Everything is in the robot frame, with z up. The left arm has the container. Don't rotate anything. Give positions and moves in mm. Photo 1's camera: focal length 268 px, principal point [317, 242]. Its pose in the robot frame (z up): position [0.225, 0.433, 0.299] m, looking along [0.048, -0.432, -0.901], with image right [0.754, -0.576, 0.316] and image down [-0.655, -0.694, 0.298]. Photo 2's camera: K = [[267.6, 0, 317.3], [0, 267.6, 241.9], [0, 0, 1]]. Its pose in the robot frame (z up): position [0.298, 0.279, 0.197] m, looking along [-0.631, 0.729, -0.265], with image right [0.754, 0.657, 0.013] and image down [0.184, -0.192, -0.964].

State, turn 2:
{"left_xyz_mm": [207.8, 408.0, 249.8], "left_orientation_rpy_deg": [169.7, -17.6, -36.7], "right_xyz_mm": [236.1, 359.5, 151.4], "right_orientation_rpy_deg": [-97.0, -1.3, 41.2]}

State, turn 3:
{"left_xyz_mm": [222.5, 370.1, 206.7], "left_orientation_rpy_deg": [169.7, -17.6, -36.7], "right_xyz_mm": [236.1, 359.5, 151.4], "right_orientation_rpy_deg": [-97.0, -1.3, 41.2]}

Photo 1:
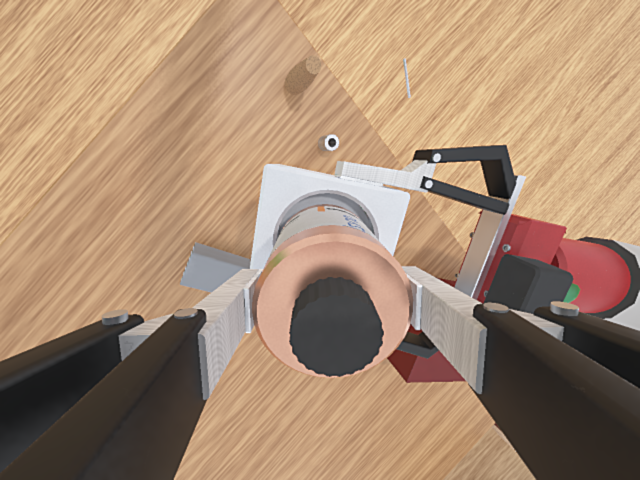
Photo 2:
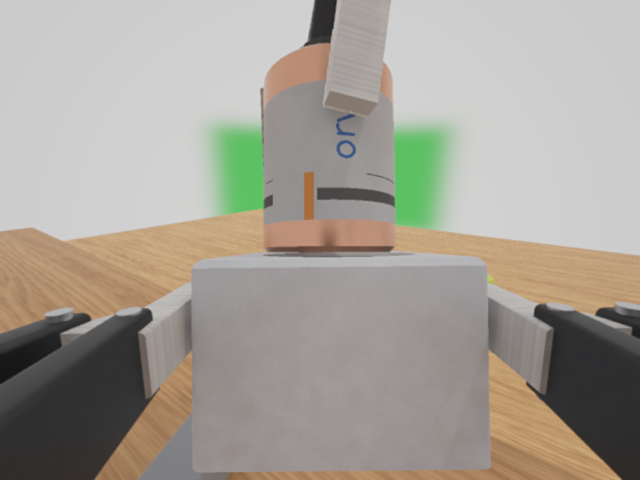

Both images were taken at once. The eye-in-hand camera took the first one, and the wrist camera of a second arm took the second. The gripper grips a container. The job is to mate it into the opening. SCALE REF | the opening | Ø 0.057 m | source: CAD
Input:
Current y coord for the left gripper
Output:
370.1
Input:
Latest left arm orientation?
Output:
[169.7, -17.6, -36.7]
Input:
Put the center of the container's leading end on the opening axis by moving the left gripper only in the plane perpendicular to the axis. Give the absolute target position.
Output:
[225.5, 372.1, 206.9]
